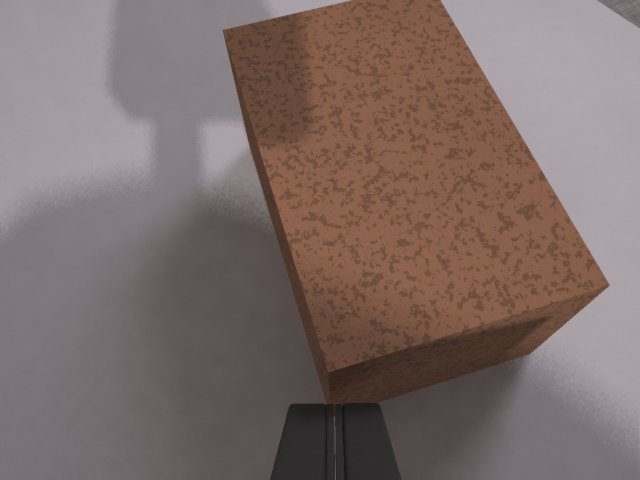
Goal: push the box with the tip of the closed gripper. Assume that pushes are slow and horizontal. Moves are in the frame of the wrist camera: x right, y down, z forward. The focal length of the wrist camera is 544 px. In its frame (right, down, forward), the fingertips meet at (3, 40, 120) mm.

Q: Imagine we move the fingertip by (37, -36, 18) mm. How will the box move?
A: It slides, and turns counterclockwise by about 25° (seen from above).

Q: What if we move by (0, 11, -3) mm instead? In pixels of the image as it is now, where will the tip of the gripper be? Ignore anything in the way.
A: (335, 478)

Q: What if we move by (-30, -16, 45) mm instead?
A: (233, 318)

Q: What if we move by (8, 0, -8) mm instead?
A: (373, 436)
